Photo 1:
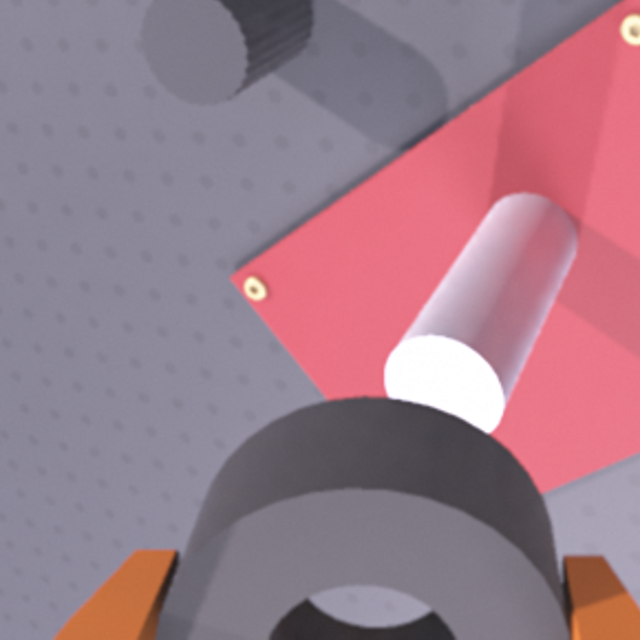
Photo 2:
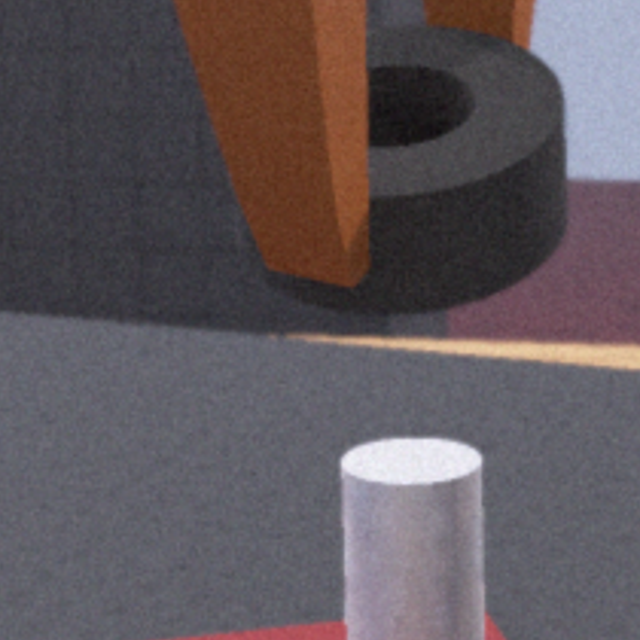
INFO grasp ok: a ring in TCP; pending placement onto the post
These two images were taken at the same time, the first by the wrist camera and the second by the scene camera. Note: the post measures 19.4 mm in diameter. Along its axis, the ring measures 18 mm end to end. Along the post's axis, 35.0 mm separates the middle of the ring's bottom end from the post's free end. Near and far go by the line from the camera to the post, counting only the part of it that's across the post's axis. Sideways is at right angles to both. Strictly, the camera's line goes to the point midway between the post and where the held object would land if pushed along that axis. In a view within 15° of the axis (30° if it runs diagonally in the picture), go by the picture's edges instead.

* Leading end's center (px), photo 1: (375,554)
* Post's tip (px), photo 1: (442,390)
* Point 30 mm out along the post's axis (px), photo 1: (364,527)
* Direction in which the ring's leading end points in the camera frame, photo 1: [0.01, -0.25, 0.97]
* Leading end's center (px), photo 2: (402,220)
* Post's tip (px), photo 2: (411,460)
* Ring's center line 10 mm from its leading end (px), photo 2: (397,156)
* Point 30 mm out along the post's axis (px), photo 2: (406,249)
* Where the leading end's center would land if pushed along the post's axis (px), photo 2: (408,469)
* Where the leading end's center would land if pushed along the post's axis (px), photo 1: (465,387)
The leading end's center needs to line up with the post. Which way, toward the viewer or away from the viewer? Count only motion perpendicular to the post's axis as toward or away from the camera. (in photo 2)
Away
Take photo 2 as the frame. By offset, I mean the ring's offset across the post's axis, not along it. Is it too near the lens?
Yes
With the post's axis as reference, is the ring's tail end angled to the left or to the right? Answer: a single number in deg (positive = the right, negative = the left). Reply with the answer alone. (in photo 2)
-3
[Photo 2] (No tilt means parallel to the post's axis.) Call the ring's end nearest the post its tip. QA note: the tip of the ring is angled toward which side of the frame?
Right
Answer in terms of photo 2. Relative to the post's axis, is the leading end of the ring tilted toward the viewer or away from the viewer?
Away
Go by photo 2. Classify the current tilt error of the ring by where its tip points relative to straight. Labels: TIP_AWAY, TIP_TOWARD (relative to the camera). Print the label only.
TIP_AWAY
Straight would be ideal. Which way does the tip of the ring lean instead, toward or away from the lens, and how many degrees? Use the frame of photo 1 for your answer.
Away from the lens, 14°
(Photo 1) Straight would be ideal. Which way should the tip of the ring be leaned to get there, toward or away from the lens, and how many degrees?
Toward the lens, 14°
